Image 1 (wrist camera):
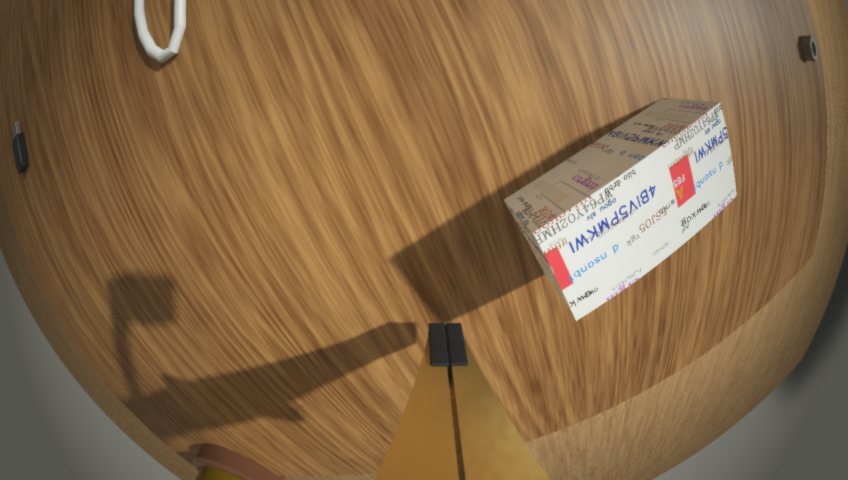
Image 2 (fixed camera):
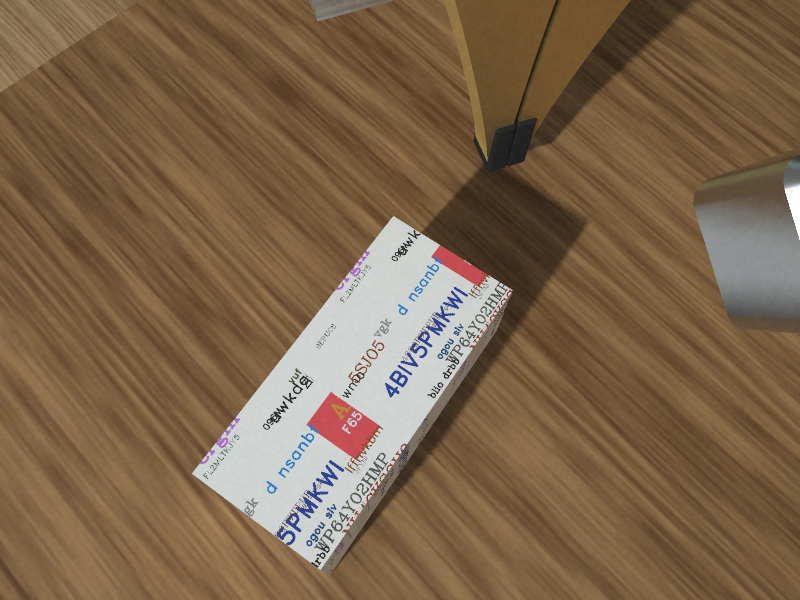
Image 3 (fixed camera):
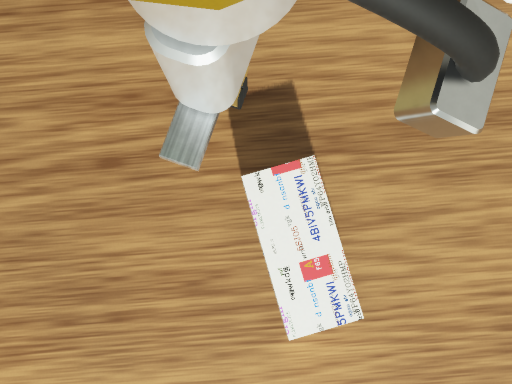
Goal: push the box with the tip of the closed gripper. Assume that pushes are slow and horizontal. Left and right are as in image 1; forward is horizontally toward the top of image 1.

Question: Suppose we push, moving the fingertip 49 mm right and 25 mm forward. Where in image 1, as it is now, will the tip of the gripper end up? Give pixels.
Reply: [580, 272]

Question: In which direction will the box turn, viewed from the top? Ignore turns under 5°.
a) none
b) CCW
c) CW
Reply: b

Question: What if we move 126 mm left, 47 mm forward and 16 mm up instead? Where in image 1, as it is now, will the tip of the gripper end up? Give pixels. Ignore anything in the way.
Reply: [116, 236]

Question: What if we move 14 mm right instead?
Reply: [480, 333]
